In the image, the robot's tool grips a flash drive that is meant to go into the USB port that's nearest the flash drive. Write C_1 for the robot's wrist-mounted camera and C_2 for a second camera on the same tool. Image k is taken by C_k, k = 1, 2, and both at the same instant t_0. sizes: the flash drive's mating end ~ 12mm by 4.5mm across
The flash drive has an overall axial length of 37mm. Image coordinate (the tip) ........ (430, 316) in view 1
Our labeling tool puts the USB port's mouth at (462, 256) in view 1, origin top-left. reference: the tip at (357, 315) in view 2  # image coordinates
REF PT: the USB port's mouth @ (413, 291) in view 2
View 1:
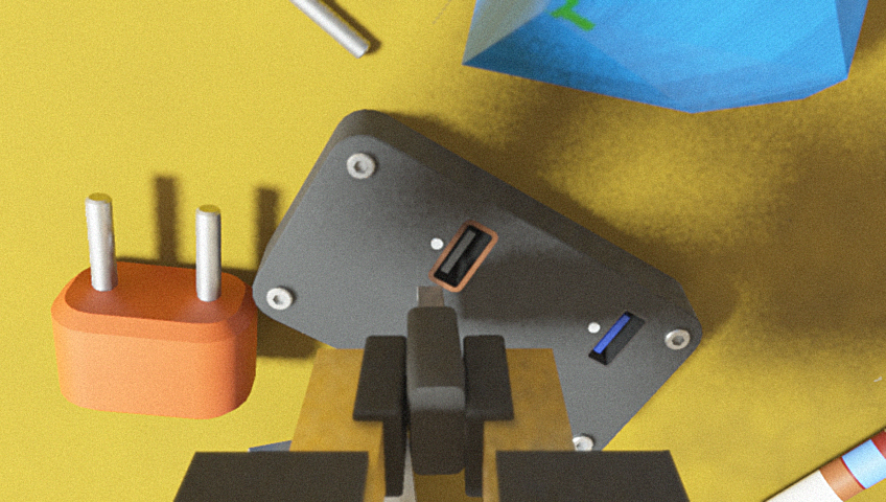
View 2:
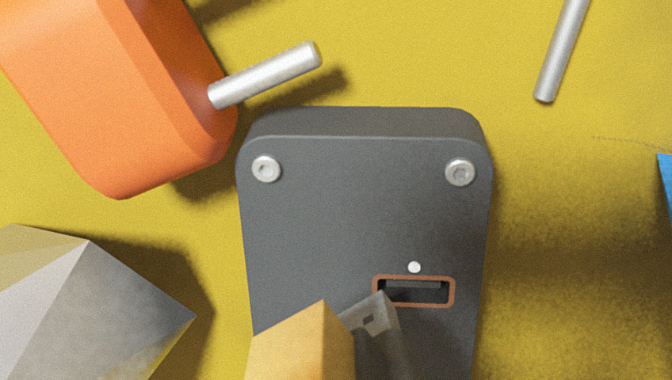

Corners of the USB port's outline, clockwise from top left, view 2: (377, 278), (450, 280), (448, 304), (377, 301)
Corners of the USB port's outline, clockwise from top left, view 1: (469, 223), (494, 236), (456, 288), (431, 276)
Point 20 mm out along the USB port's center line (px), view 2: (416, 374)
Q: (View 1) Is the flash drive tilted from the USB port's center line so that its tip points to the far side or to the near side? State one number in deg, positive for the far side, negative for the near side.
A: 9
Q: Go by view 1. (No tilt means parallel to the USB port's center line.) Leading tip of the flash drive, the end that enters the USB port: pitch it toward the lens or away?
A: Toward the lens
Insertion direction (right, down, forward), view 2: [0.08, -0.49, 0.87]
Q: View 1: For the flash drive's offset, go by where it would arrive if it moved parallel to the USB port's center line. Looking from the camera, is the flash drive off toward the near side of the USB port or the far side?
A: Far side
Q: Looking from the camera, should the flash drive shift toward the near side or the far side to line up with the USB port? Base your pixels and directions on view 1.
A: Near side
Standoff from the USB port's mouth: 8 mm
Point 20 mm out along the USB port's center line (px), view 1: (467, 318)
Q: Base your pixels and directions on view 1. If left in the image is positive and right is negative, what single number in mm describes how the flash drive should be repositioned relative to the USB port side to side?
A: -6 mm
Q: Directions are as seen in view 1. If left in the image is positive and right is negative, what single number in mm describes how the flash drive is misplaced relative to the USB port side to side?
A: +6 mm
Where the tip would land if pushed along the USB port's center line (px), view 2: (360, 284)
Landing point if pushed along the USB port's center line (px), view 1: (430, 291)
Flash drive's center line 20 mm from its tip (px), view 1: (433, 370)
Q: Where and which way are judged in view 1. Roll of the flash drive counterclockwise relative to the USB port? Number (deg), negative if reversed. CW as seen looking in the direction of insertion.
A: 32
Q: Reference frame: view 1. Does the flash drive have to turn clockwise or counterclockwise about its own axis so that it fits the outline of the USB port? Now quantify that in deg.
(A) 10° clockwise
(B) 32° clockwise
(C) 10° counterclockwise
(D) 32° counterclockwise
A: B
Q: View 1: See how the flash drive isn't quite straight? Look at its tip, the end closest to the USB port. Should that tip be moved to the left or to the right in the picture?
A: Right
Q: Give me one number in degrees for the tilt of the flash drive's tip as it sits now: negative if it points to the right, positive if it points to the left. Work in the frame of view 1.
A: +2°
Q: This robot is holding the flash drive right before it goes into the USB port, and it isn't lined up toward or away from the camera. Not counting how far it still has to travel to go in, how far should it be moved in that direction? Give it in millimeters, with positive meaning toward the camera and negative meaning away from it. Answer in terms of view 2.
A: -1 mm
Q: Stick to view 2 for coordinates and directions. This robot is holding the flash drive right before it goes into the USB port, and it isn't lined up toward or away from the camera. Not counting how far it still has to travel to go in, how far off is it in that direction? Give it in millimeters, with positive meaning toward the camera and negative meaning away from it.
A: +1 mm
